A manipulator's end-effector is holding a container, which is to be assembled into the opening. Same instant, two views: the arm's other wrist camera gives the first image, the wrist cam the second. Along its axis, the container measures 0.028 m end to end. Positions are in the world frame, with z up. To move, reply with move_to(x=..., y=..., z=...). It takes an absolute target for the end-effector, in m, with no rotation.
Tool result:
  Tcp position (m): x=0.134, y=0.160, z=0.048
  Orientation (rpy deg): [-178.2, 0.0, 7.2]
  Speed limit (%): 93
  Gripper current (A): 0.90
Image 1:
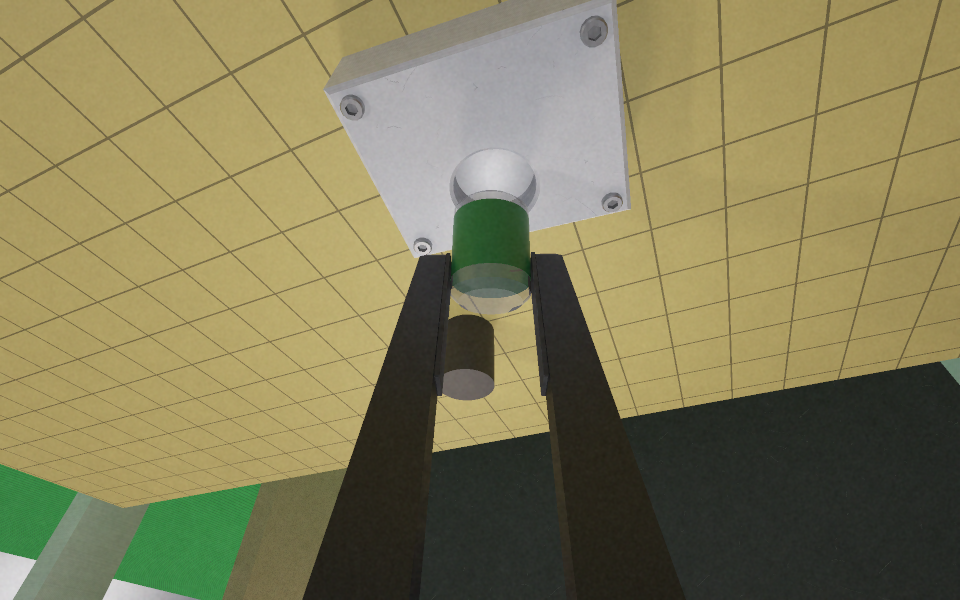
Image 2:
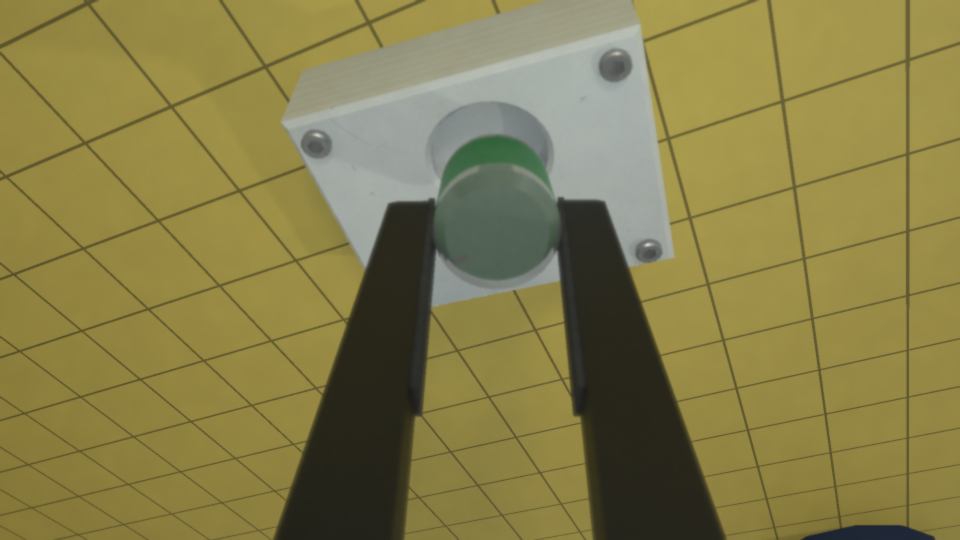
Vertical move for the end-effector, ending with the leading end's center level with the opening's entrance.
move_to(x=0.134, y=0.160, z=0.039)
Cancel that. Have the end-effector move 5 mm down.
move_to(x=0.134, y=0.160, z=0.043)
